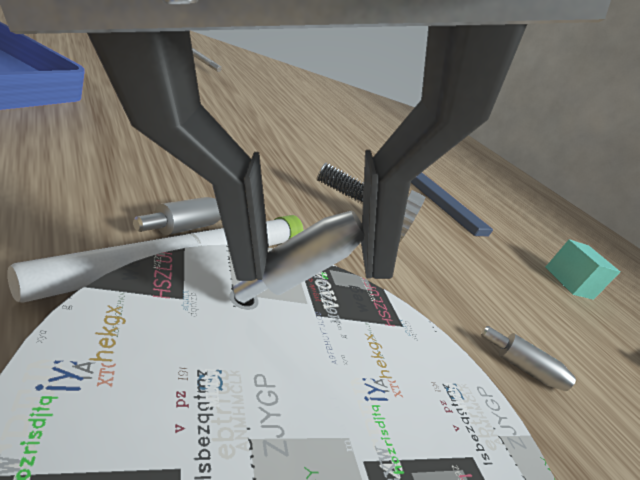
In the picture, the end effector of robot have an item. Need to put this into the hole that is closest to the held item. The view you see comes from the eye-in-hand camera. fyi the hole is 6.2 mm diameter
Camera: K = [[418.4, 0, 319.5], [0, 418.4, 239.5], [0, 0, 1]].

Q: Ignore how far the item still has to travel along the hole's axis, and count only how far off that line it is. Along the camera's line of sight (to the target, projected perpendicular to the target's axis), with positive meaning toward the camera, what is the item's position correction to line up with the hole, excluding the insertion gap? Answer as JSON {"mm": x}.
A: {"mm": -4}

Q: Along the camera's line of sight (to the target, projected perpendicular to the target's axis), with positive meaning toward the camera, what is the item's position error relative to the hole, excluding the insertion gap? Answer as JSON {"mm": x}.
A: {"mm": 4}

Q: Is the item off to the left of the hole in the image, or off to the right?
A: It's off to the left.

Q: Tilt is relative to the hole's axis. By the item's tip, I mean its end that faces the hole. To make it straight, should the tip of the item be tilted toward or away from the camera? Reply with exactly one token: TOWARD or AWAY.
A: AWAY

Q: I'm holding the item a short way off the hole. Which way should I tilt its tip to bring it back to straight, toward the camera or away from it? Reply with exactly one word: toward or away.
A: away

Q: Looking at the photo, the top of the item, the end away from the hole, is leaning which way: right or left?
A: right
